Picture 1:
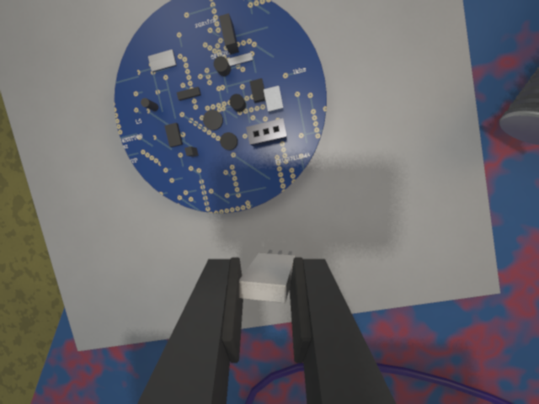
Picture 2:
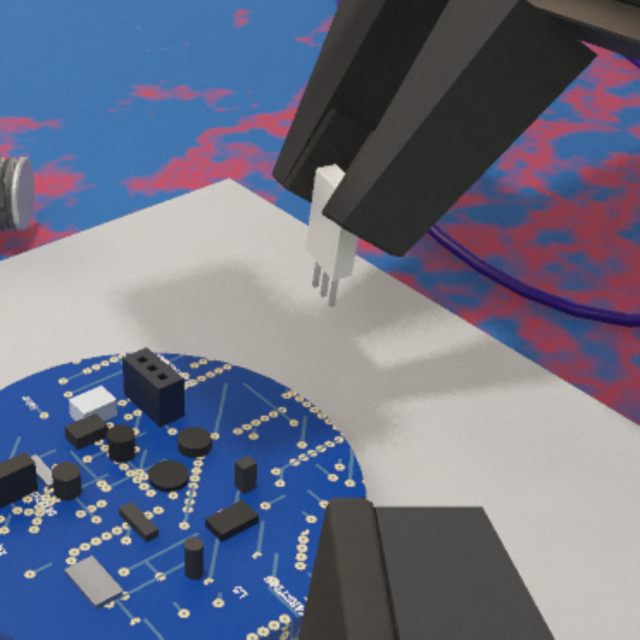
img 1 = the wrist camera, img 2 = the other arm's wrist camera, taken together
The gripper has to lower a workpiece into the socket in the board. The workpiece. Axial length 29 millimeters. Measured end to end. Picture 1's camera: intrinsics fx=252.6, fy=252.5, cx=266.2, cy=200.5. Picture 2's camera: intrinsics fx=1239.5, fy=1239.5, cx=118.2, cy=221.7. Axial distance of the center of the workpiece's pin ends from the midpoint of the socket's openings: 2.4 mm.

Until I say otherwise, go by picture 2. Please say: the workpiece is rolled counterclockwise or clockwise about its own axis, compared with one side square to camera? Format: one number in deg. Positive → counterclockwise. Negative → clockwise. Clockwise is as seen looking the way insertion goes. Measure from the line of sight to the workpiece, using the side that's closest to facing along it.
34

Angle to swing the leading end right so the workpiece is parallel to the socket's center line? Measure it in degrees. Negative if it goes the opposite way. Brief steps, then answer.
Leading end at (323, 295)
20 mm back along its center line: (334, 218)
If it were straight, that would be at (327, 213)
The difference has a component of 7.0 px right
At about 4.98 px/mm, that's 7.0 / 4.98 = 1.4 mm
Its top leans asin(1.4 / 20) = 4° that way, so its leading end points left
Final answer: 4

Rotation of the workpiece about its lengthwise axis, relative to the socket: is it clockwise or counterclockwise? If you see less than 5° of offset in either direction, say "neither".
Clockwise

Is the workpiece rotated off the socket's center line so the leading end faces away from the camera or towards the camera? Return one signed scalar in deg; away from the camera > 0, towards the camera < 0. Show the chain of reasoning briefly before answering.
If it were straight, the workpiece would be seen about 57° from end-on
It's seen about 52° from end-on
Its top leans 57 - 52 = 5° towards the camera, so its leading end points away from the camera
Final answer: 5

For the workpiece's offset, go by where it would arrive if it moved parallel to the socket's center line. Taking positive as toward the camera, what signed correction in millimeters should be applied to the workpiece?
+23.4 mm

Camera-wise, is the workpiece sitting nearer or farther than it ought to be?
farther
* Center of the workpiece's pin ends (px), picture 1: (280, 251)
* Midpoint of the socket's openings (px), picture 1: (266, 131)
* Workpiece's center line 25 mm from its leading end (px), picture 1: (265, 284)
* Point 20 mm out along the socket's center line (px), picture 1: (258, 119)
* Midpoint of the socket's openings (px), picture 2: (152, 367)
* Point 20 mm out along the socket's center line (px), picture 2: (149, 283)
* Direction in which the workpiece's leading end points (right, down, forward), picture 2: [-0.02, 0.82, 0.58]
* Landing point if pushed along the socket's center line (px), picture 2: (322, 305)
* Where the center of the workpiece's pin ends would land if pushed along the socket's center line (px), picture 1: (280, 249)
